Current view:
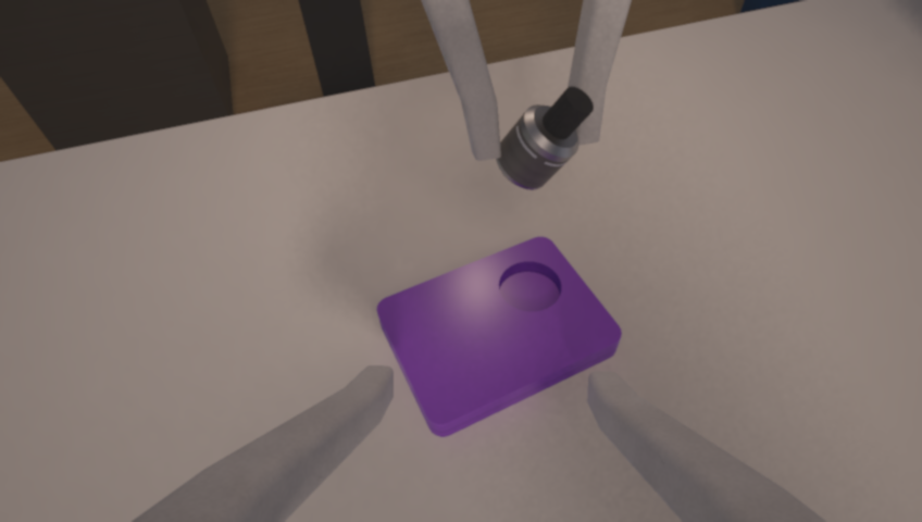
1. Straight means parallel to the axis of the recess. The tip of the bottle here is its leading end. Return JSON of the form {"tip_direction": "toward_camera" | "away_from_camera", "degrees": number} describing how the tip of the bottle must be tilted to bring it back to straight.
{"tip_direction": "toward_camera", "degrees": 4}
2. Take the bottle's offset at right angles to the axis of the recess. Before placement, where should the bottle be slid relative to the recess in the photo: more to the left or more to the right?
It should be slid more to the right.
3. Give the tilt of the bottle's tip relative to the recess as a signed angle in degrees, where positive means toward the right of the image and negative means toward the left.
-30°
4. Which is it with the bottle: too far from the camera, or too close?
Too far from the camera, 23 mm.
